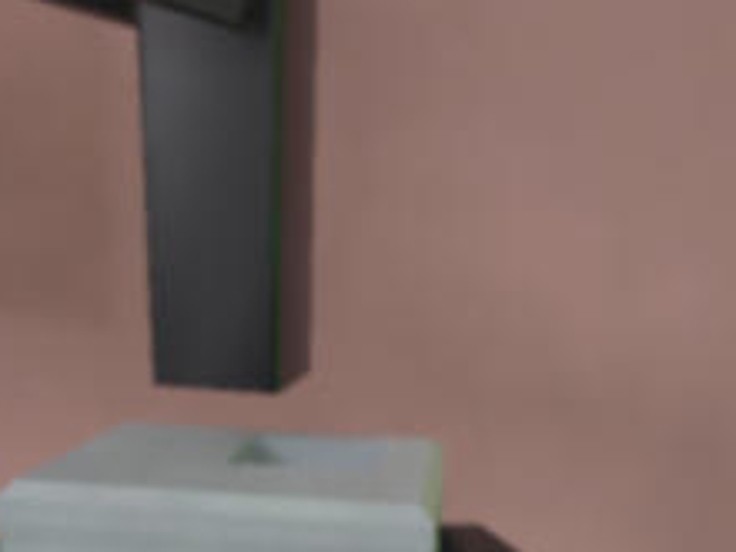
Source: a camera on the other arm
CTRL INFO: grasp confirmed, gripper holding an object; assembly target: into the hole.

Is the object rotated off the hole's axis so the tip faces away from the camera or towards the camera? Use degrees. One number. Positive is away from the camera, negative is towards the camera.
4

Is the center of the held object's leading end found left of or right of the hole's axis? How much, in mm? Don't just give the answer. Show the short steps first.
Tip at (234, 377), hole at (310, 452)
Gap along the axis ≈ 7.4 mm
Pushed straight in, it lands at (234, 441)
Its miss has a component of 76.3 px left
Scale that way ≈ 8.63 px/mm
Offset = 76.3 / 8.63 = 8.8 mm
So: left, 8.8 mm

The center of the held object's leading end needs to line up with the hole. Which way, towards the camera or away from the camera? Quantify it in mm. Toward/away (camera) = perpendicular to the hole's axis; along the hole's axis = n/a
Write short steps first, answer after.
Tip at (234, 377), hole at (310, 452)
Gap along the axis ≈ 7.4 mm
Pushed straight in, it lands at (234, 441)
Its miss has a component of 9.6 px away from the camera
Scale that way ≈ 1.69 px/mm
Offset = 9.6 / 1.69 = 5.7 mm
So: towards, 5.7 mm

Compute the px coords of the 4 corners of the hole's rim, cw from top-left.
(225, 462), (255, 435), (386, 443), (374, 471)

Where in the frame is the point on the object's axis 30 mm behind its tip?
(231, 87)

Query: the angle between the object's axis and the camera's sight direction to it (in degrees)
79 deg

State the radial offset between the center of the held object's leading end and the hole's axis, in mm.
10.5 mm
